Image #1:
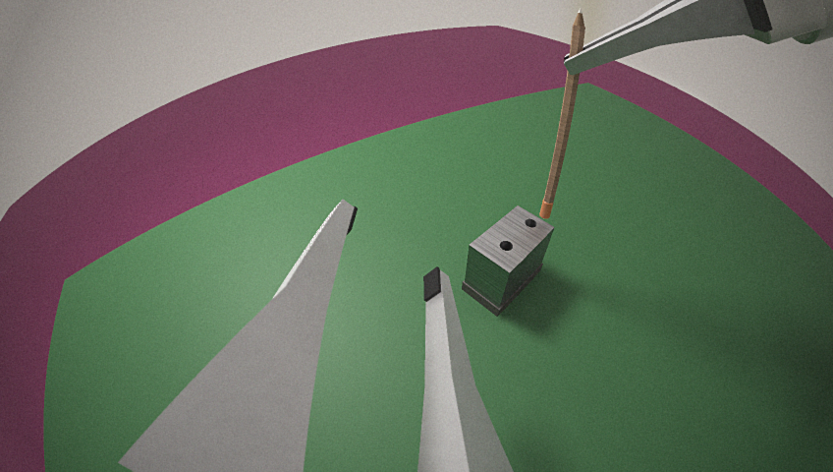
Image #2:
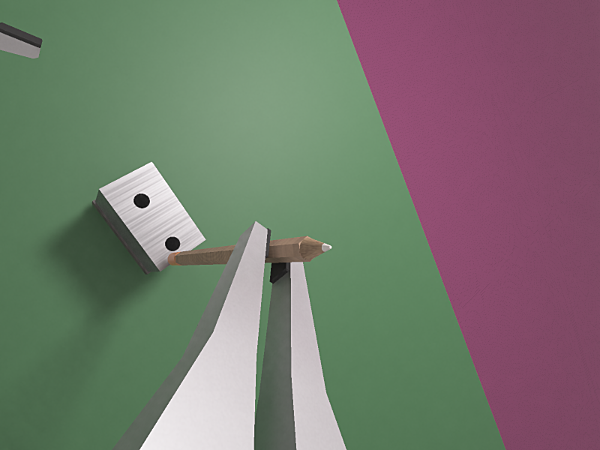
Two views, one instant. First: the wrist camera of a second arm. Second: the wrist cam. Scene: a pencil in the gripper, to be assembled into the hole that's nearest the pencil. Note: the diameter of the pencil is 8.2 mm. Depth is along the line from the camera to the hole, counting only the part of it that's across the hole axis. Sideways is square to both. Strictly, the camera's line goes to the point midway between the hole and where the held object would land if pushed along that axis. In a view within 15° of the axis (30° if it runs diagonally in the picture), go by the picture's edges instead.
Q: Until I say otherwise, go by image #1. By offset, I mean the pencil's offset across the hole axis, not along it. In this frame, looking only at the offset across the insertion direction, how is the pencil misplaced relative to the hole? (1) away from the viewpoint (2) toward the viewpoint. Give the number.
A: 1
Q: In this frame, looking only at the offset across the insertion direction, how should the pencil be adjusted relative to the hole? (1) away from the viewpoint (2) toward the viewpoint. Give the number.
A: 2
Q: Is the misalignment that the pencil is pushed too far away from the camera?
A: Yes
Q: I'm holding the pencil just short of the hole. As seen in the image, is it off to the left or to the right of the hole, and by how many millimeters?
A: To the right, 8.6 mm
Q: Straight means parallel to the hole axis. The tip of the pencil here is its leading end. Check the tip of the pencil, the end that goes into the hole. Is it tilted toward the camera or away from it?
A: Toward the camera
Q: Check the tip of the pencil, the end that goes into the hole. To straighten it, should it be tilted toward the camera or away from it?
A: Away from it
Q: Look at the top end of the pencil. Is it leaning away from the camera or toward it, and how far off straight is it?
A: Away from the camera, 3.7 degrees
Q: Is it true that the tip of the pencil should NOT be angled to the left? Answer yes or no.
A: no
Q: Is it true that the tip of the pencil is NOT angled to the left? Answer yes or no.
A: yes
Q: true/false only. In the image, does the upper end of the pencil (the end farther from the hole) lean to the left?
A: true
